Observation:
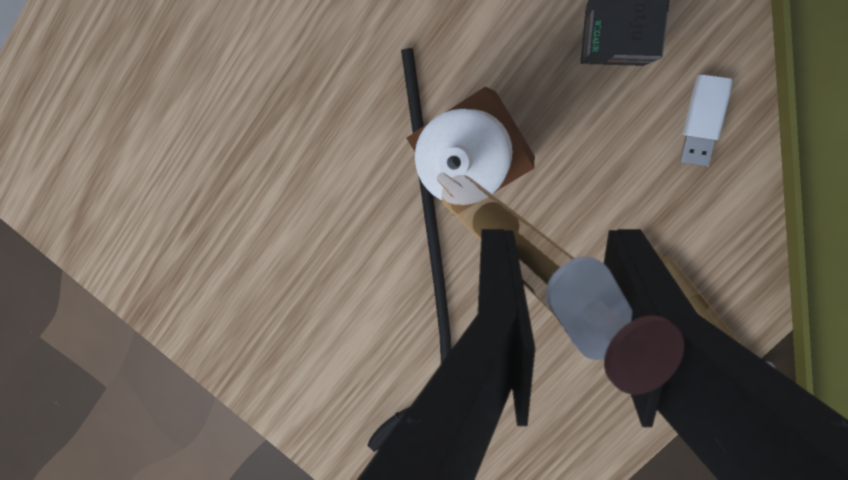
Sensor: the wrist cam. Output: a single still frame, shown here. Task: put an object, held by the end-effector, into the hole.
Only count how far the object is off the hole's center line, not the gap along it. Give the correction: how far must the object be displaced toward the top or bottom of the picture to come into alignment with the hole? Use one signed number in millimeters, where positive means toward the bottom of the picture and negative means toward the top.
-3.7 mm
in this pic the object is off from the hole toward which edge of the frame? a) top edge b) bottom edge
b
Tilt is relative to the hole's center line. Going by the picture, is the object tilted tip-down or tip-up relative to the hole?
tip-up
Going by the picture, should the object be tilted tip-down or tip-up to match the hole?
tip-down
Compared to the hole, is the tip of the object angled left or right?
Left.
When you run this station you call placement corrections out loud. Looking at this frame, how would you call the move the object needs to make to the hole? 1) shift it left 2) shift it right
2
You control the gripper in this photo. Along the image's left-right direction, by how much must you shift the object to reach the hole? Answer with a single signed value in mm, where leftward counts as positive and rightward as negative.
-2.2 mm
